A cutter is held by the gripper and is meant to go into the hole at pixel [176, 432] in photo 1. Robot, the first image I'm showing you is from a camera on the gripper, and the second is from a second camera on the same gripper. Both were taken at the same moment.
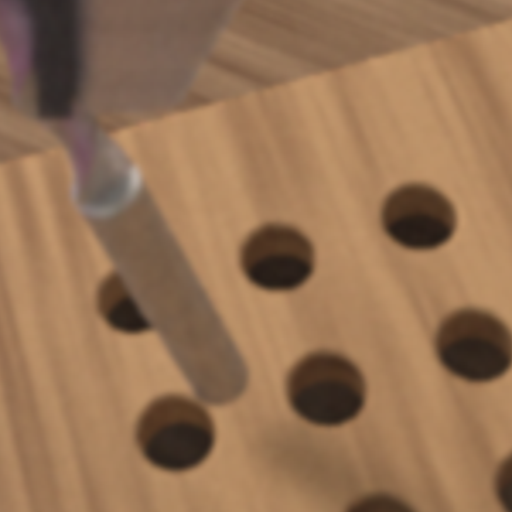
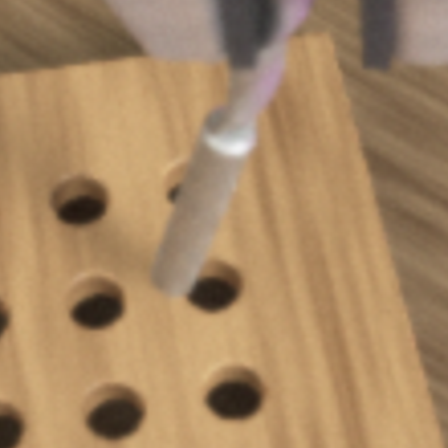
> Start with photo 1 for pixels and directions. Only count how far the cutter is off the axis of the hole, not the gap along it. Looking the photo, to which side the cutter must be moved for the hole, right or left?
Left

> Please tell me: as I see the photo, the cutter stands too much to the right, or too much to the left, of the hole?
Too much to the right

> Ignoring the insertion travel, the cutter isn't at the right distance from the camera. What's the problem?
It's too far from the camera.

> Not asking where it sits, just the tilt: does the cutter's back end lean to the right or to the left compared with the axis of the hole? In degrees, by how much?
Left, 11°

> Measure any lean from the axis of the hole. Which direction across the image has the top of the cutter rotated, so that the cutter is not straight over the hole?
Left
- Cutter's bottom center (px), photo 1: (221, 380)
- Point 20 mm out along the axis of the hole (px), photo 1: (145, 278)
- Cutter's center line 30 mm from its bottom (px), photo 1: (70, 127)
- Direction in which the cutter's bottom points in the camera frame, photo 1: [0.32, 0.59, 0.74]
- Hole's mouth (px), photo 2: (211, 283)
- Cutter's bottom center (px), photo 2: (171, 278)
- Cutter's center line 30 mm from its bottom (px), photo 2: (247, 83)
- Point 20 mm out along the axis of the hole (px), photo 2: (211, 165)
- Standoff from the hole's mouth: 3.7 mm
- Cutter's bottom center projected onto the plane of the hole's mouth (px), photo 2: (172, 297)
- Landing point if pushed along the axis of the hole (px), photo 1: (225, 406)

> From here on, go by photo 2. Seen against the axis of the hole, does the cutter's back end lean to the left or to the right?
Right

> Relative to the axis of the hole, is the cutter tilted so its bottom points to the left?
Yes
